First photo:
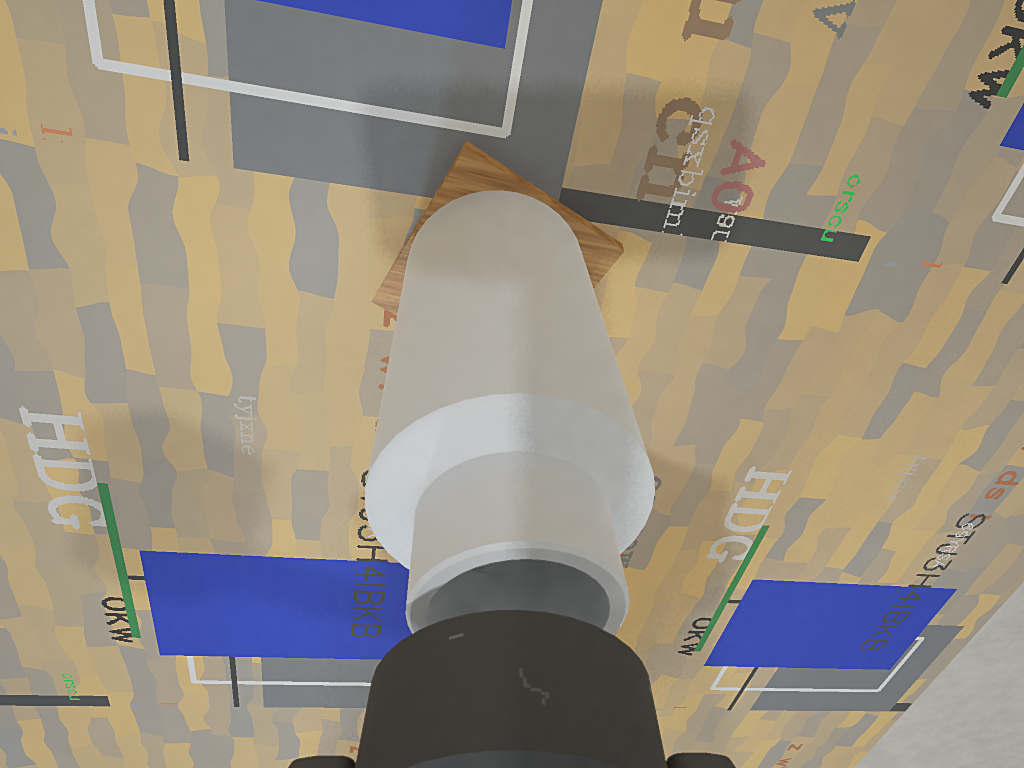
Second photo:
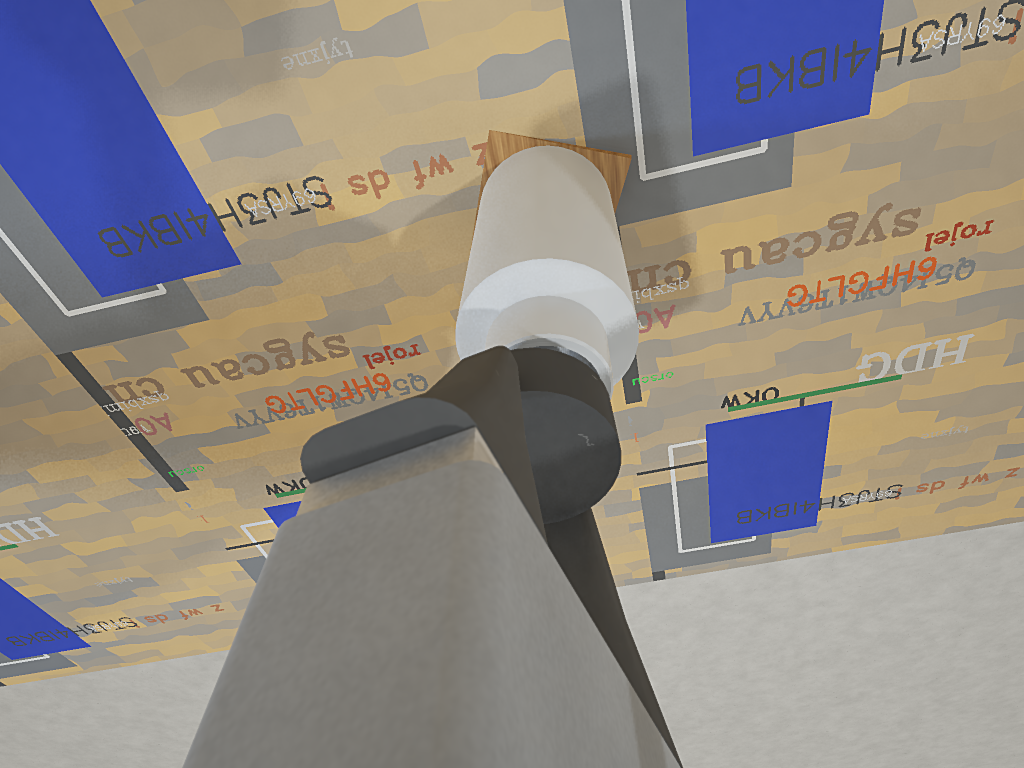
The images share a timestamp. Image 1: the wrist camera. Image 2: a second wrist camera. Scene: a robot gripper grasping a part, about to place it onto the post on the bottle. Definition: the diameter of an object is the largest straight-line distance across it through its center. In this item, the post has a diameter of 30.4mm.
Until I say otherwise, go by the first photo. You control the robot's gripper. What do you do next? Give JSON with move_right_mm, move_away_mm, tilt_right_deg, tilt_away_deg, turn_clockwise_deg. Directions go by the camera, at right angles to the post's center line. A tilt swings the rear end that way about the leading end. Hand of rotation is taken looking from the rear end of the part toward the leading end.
{"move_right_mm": 1.6, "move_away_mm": -3.2, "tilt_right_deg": 2, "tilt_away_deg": 4, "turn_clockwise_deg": 0}
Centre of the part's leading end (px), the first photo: (510, 696)
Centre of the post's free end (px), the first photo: (518, 617)
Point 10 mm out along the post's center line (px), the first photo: (523, 690)
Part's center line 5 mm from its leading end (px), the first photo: (510, 736)
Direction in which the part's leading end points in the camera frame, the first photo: [-0.01, -0.55, 0.83]
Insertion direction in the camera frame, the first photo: [-0.05, -0.60, 0.80]
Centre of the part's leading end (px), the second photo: (530, 415)
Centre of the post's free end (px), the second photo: (546, 390)
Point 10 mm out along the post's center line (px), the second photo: (546, 419)
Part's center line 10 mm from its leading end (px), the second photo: (531, 446)
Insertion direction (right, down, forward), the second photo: [0.04, -0.62, 0.78]
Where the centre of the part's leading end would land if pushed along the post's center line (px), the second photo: (531, 389)
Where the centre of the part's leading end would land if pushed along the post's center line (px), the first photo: (507, 631)
